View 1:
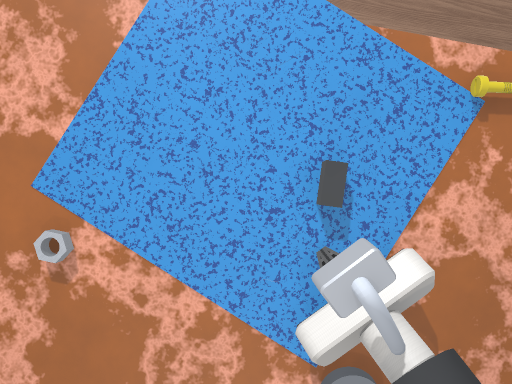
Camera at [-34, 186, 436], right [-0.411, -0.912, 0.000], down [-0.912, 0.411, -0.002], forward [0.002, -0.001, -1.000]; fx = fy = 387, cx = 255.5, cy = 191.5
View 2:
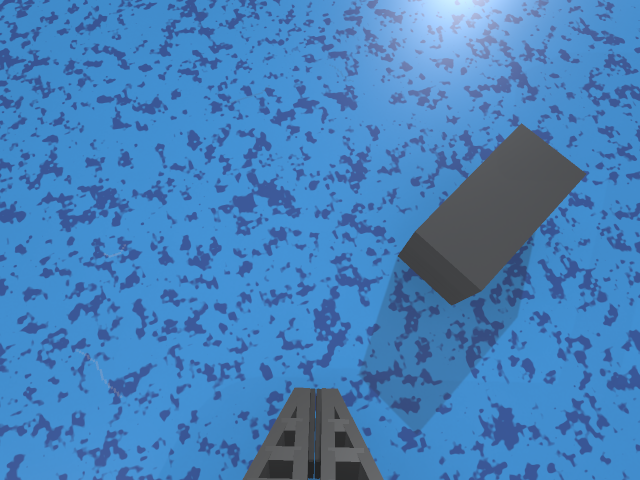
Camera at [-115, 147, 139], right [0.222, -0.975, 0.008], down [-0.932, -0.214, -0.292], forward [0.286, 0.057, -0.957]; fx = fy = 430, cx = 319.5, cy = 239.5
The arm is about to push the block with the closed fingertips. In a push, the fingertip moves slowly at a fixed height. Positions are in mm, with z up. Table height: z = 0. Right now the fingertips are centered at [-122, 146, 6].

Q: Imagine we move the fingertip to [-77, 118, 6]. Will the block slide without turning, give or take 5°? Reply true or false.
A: true
